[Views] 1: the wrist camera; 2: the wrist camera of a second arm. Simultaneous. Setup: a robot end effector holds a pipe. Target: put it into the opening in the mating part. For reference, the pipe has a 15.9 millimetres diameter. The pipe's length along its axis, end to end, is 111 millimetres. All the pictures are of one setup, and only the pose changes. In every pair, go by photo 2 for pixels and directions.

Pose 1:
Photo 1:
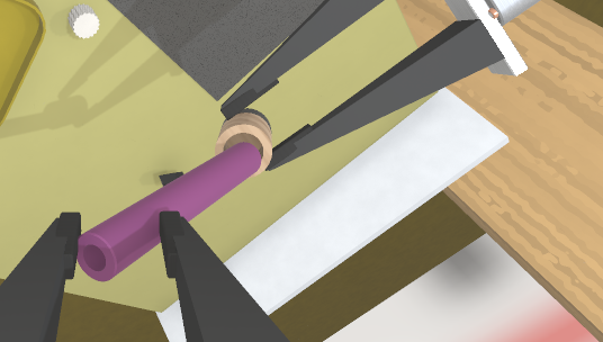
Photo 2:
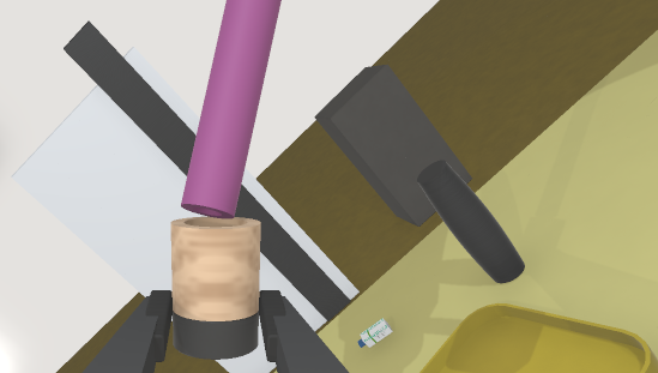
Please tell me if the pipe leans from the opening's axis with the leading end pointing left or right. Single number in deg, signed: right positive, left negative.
-12.5
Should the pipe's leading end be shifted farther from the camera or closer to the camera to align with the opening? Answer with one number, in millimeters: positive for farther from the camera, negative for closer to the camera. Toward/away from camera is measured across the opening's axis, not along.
-0.7
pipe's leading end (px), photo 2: [207, 211]

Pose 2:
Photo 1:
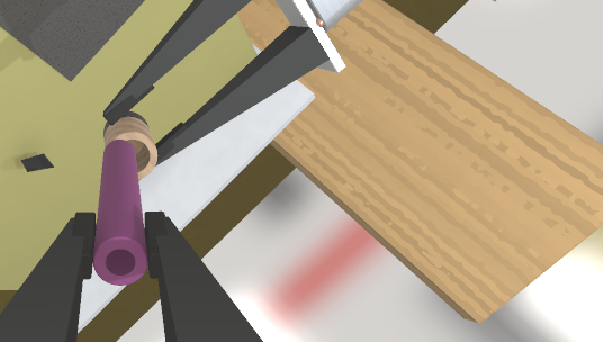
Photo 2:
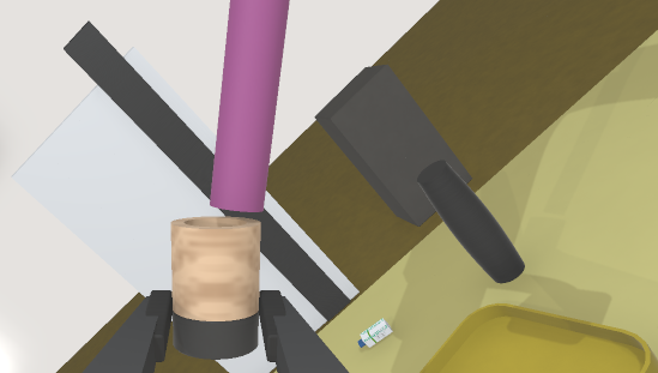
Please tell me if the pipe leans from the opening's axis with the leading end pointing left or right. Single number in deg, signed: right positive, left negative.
-5.9
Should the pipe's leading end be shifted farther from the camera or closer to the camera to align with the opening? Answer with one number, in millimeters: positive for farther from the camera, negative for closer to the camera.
-3.4
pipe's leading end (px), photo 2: [236, 207]

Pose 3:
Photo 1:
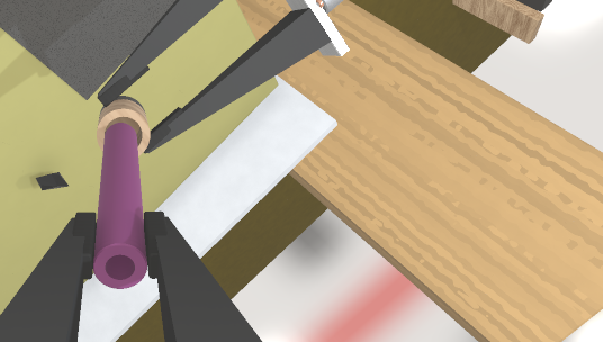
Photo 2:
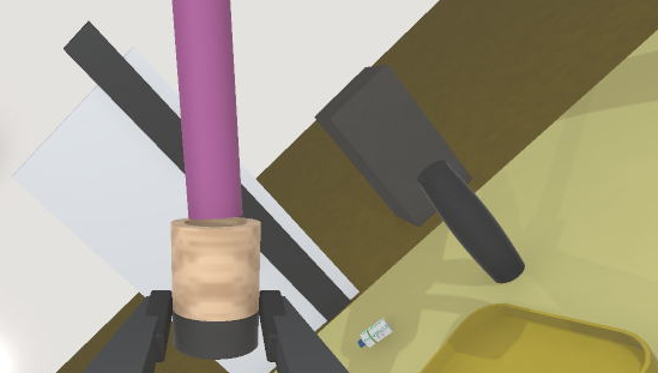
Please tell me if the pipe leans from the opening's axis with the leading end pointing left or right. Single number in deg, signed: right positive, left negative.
3.8
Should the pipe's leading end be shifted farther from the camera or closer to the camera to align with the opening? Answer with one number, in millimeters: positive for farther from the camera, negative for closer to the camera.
-1.8
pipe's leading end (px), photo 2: [215, 217]

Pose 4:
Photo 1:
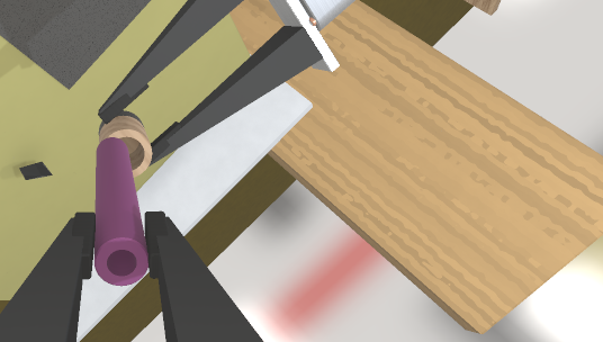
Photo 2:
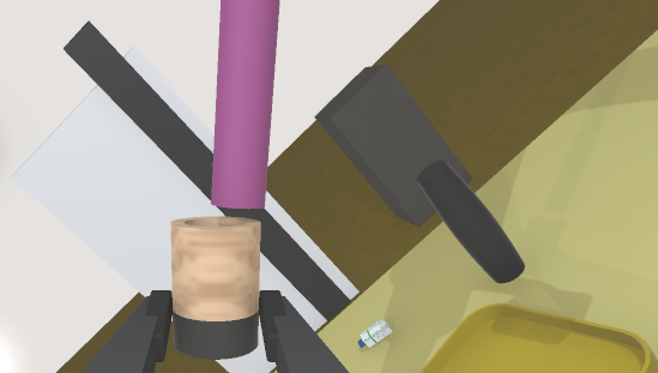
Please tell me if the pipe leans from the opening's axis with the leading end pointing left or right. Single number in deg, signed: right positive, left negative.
-2.9
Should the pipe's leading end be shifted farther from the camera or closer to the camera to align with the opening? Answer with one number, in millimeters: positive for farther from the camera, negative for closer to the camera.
-4.1
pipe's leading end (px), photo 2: [237, 205]

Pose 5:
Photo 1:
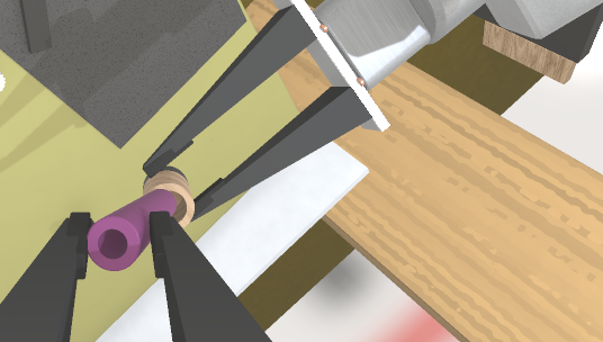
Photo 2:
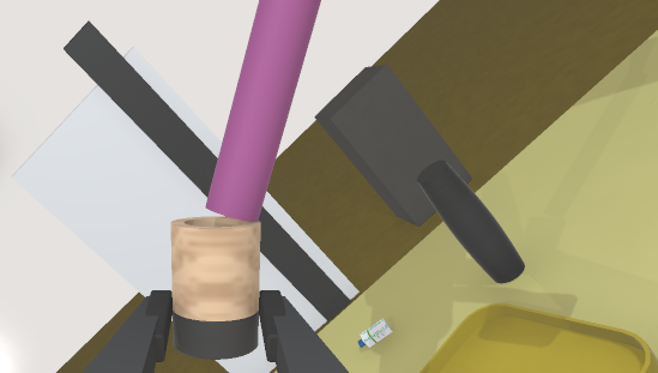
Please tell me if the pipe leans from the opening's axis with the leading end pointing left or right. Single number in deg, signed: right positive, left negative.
-14.9
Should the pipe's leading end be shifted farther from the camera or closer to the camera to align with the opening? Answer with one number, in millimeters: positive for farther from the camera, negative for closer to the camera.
-1.6
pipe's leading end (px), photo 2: [231, 214]
